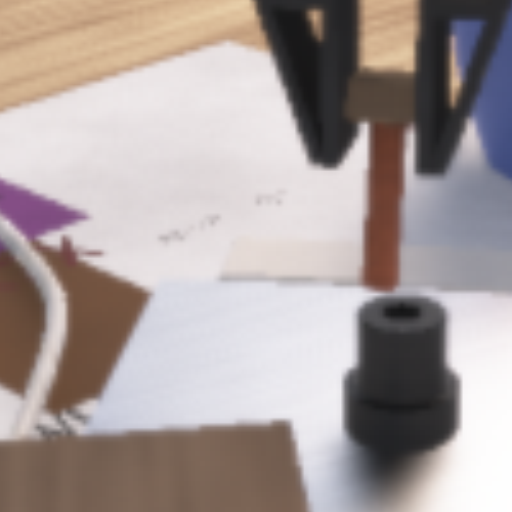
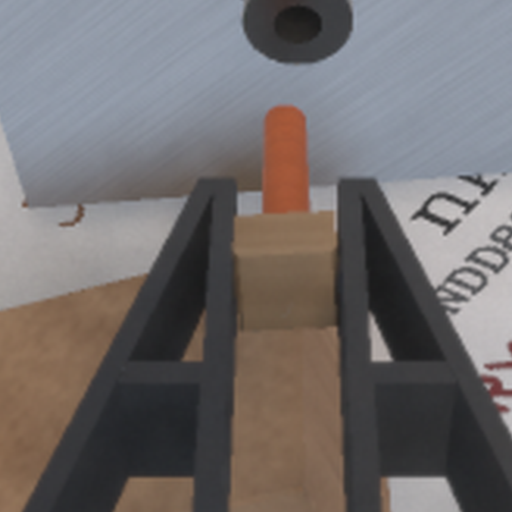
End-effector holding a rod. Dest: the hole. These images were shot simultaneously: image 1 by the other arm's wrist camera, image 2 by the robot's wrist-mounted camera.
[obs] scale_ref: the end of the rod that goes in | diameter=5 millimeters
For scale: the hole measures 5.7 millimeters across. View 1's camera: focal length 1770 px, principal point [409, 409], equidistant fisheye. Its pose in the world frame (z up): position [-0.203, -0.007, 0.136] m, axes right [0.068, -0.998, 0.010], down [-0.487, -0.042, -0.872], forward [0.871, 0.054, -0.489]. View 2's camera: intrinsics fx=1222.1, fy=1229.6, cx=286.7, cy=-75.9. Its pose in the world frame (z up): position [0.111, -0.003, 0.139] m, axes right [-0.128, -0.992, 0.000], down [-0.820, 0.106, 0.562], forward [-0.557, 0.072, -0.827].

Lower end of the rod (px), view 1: [379, 286]
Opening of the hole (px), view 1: [402, 312]
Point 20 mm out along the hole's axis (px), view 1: [403, 180]
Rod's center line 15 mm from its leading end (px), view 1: [385, 178]
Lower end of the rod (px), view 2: [284, 122]
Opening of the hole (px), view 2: [297, 24]
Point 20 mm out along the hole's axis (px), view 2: [299, 146]
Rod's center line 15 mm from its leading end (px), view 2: [286, 201]
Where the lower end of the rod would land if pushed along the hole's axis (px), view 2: [285, 78]
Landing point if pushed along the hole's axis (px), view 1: [379, 337]
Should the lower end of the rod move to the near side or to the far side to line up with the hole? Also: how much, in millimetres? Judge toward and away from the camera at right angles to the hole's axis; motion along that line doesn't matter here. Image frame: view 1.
8 mm to the far side
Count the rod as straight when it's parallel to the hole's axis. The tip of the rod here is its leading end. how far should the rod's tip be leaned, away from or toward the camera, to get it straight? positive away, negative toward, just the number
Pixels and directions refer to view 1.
+10°
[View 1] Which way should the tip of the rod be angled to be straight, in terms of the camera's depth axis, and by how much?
Away from the camera, 10°
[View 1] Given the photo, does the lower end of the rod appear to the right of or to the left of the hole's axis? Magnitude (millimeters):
3 mm left
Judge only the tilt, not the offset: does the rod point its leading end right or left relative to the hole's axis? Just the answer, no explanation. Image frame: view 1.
Left
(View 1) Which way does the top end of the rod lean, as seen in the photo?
Right
